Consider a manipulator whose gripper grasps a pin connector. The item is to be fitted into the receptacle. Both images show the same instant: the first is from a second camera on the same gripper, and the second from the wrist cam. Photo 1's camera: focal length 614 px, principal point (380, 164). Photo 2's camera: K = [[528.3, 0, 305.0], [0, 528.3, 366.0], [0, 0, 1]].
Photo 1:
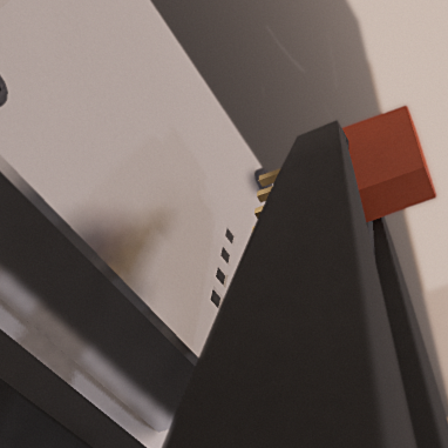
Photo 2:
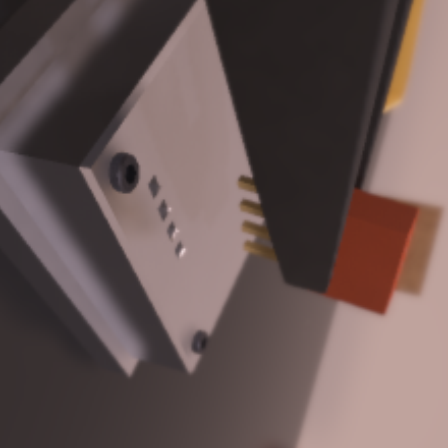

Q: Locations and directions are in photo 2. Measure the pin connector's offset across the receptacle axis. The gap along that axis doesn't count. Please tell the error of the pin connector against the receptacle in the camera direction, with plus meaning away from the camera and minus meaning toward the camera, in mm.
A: +7.0 mm

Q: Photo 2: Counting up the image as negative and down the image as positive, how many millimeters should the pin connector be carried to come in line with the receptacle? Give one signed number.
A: +3.4 mm

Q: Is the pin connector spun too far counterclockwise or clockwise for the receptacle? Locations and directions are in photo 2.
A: Clockwise

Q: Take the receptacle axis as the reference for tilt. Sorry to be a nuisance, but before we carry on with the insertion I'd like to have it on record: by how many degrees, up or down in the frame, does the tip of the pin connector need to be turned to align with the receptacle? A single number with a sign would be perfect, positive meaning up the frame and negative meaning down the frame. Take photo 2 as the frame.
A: -5.6°

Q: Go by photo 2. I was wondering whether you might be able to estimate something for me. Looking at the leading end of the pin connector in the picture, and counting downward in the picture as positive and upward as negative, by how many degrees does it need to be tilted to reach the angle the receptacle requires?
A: +5.6°
